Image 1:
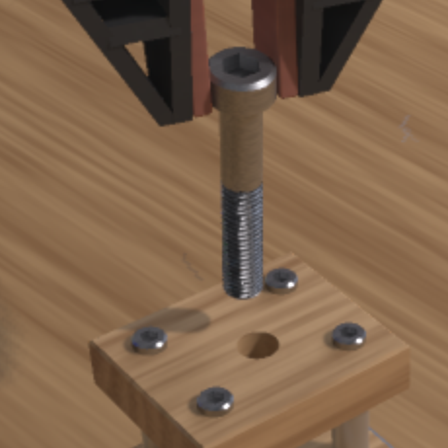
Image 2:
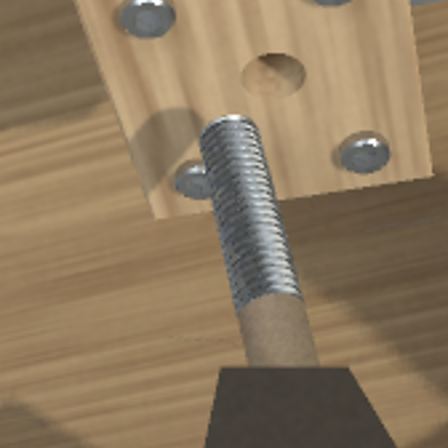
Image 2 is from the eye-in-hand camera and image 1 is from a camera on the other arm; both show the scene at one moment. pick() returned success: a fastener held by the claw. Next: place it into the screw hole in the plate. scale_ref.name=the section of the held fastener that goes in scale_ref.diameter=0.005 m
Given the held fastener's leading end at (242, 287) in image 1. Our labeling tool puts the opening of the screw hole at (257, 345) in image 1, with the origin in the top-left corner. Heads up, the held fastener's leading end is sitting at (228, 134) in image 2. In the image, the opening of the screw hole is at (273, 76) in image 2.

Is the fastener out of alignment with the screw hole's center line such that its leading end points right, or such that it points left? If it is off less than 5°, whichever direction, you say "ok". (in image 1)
ok

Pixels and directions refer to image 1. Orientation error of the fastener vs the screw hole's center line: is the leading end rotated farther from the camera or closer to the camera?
farther

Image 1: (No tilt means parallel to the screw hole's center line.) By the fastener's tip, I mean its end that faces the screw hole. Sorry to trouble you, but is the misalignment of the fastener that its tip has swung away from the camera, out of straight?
Yes

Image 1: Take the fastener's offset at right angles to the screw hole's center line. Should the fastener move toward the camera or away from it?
toward

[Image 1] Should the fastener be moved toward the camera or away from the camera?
toward the camera

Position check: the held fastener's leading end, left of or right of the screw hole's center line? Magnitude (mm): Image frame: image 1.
left, 1.4 mm

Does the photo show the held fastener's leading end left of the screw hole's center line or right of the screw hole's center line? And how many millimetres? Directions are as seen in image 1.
left, 1.4 mm
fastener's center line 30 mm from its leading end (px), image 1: (241, 92)
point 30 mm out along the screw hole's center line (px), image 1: (244, 140)
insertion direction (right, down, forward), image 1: [-0.06, 0.76, 0.65]
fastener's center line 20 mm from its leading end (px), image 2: (278, 341)
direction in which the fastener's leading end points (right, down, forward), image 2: [-0.14, -0.73, 0.67]
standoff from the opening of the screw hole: 6.4 mm
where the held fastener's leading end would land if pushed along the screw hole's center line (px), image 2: (224, 77)
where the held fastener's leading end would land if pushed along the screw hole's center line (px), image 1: (245, 327)
